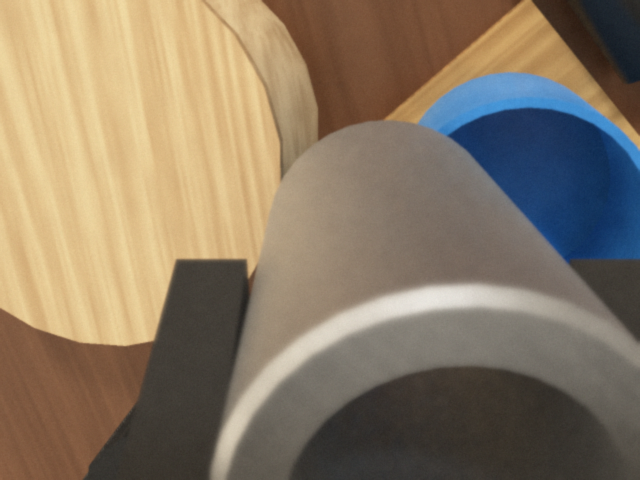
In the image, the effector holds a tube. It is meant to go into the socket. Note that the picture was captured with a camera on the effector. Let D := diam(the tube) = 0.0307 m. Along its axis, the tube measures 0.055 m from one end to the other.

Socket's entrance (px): (521, 229)
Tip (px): (383, 236)
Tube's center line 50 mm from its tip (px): (442, 469)
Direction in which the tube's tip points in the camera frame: [0.00, -0.33, 0.94]
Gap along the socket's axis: 0.4 cm
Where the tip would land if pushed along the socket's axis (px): (385, 227)
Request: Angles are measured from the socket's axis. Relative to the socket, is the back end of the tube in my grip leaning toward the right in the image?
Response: Yes
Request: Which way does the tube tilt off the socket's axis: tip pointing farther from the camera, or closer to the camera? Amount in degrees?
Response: Closer, 1°
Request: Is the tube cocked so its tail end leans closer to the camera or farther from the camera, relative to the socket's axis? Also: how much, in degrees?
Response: Farther, 1°
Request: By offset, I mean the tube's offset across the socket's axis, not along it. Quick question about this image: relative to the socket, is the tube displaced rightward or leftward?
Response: It's displaced leftward.
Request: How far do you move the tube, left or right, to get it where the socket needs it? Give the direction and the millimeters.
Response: 18 mm right
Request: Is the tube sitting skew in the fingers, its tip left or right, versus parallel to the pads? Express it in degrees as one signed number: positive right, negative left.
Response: 0
